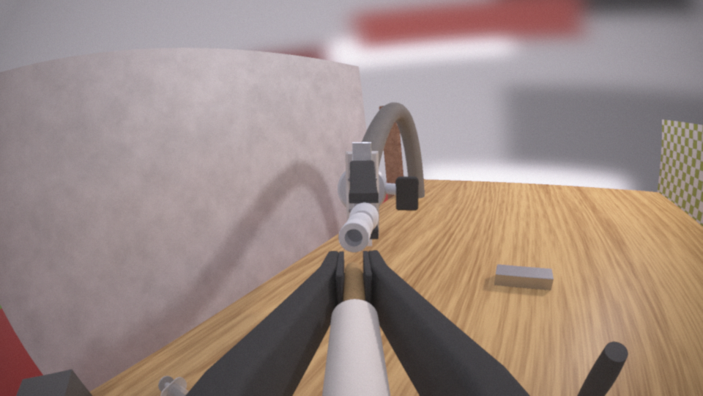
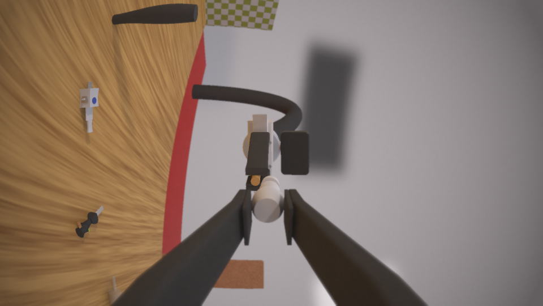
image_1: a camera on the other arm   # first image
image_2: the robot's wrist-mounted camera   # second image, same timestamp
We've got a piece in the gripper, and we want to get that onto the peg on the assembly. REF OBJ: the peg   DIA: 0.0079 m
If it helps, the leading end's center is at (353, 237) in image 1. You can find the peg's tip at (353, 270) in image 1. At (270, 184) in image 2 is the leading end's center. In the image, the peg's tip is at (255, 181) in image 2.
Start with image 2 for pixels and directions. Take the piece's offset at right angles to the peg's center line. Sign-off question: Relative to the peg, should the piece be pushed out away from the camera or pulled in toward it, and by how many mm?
Out away from the camera, 1.2 mm
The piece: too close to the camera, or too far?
Too close
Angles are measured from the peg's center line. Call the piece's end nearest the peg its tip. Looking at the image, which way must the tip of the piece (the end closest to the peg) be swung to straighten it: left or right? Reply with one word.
left
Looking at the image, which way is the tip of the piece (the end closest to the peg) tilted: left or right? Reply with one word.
right
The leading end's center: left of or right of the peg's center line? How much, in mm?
Right, 12.8 mm
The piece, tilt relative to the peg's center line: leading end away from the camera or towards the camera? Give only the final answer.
Away
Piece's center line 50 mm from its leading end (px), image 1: (363, 219)
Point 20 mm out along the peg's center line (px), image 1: (353, 255)
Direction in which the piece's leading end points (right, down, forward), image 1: [-0.14, 0.13, -0.98]
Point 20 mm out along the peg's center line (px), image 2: (254, 189)
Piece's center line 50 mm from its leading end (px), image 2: (268, 200)
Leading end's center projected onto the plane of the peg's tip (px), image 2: (270, 181)
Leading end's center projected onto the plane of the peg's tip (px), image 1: (353, 243)
